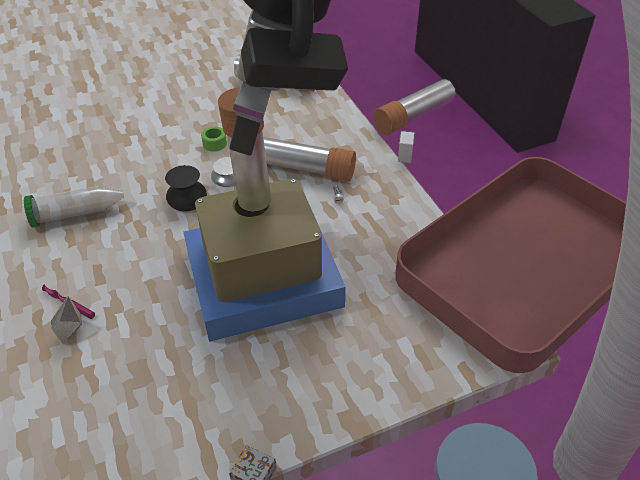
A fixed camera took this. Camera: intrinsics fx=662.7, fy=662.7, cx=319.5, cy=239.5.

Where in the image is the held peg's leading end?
(254, 199)

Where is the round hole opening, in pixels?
(251, 203)

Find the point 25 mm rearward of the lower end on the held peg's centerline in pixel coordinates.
(251, 179)

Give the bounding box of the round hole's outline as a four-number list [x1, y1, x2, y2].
[234, 192, 267, 215]

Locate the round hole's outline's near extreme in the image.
(252, 215)

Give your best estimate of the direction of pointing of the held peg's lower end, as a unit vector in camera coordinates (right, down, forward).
[0.04, 0.69, 0.72]

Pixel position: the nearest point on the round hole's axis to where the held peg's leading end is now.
(250, 199)

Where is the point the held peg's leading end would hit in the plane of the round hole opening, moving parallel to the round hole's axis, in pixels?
(255, 204)

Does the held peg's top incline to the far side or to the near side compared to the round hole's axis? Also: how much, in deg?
1 degree to the far side

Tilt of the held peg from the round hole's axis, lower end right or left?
Right

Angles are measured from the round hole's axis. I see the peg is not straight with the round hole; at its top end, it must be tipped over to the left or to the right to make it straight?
It must be tipped to the right.

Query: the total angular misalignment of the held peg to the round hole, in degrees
2
